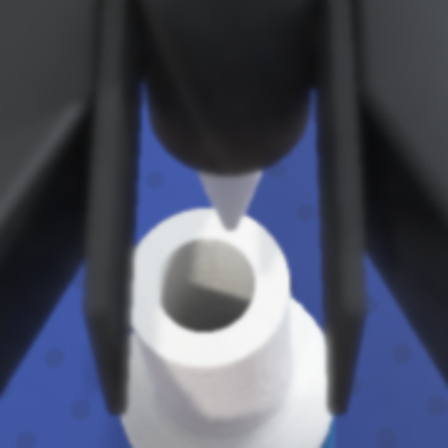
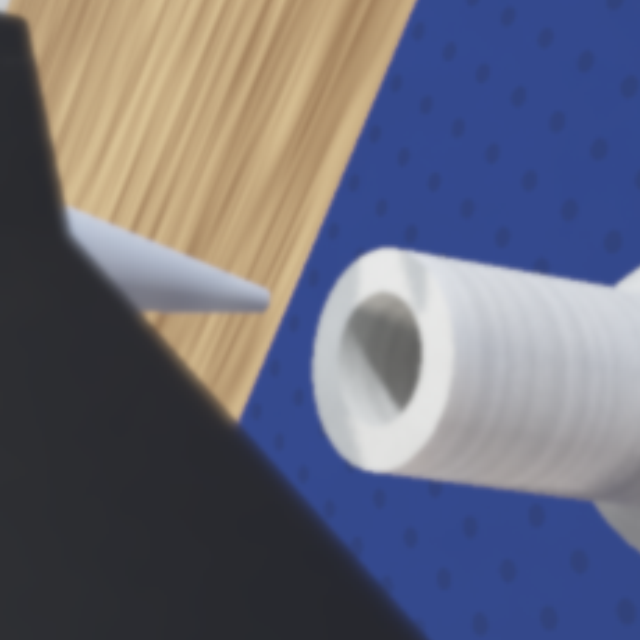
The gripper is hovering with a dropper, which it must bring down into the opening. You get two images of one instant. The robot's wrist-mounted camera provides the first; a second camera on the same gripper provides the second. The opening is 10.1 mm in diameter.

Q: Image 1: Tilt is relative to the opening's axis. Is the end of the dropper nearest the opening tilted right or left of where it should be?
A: left
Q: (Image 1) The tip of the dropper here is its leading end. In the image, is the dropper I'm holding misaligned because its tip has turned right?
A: No
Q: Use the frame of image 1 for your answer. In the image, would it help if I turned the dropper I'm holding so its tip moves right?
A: Yes
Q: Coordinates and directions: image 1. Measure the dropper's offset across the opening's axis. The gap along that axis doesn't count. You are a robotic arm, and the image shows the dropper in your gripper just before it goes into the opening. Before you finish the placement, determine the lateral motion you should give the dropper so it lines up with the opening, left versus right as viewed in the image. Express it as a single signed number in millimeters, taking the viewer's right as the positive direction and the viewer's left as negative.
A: -3.3 mm
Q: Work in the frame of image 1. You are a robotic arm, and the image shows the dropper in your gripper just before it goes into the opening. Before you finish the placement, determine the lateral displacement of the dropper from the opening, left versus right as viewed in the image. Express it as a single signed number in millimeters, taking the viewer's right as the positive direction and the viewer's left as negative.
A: +3.3 mm
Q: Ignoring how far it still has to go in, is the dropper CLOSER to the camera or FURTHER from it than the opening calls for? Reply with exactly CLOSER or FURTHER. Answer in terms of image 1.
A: FURTHER
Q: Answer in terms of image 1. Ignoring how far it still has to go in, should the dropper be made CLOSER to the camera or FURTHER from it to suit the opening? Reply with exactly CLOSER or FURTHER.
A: CLOSER
